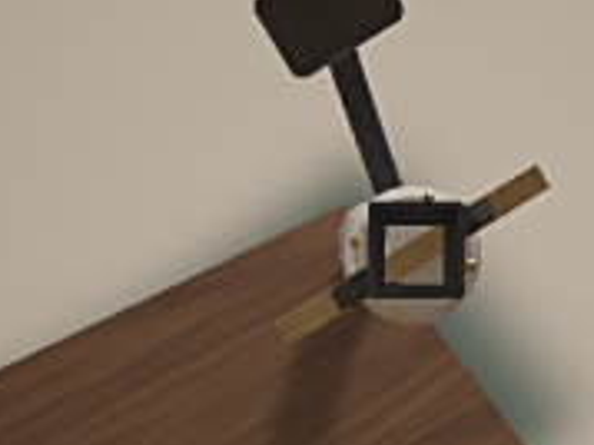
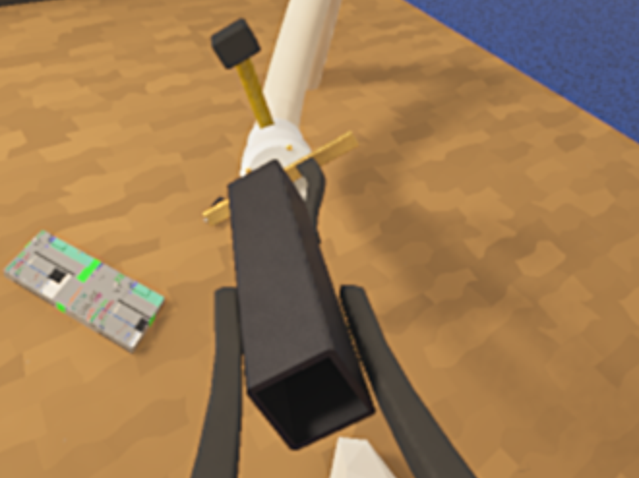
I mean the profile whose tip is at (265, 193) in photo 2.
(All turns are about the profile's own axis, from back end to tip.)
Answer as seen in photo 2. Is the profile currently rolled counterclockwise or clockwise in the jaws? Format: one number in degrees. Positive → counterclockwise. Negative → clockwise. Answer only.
32
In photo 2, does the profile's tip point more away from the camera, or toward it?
away
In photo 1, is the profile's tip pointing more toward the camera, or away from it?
toward
